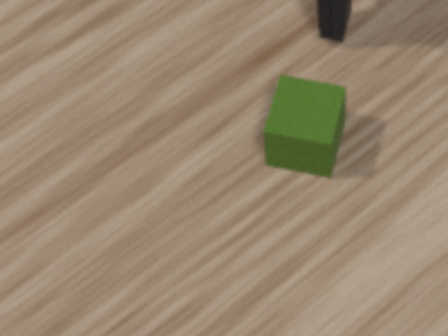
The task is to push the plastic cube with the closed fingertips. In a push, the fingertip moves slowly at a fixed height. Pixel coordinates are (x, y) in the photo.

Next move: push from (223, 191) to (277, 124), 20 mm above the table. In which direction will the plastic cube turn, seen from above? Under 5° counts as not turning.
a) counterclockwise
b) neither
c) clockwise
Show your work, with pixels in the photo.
In the photo, it goes mostly up.
The center of mass is at (305, 126). Projected to the push's height, it's at (305, 118).
The push's line passes left of the center of mass.
Pushing up, left of the center of mass, turns it clockwise.
Answer: c
